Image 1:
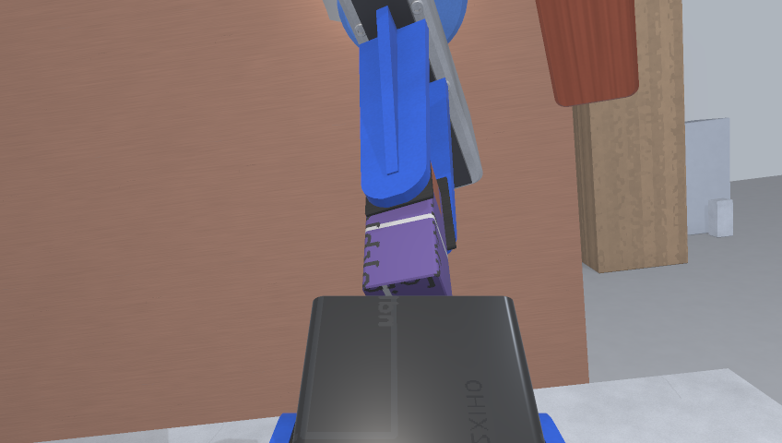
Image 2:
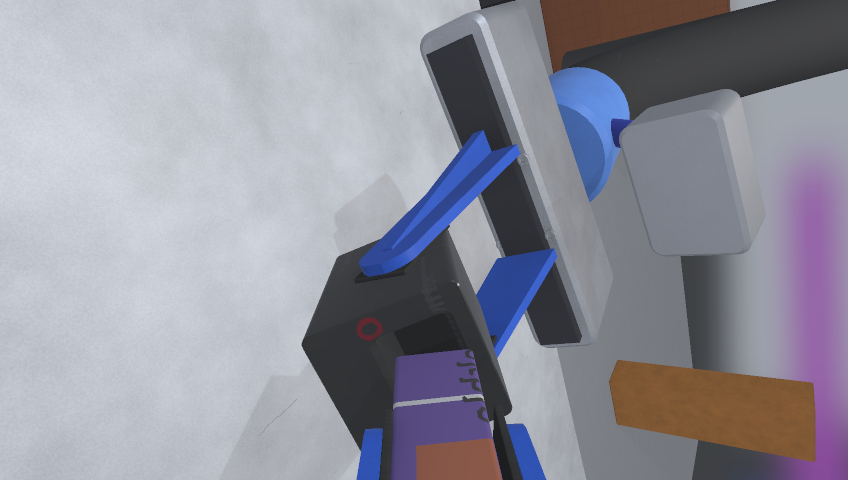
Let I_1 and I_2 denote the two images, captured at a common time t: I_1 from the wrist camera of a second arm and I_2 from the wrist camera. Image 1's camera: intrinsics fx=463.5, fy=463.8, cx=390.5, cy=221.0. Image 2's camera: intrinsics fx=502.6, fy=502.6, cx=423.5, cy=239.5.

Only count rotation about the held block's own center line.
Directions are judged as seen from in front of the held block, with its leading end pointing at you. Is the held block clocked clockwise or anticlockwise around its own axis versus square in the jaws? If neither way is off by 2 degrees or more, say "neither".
clockwise
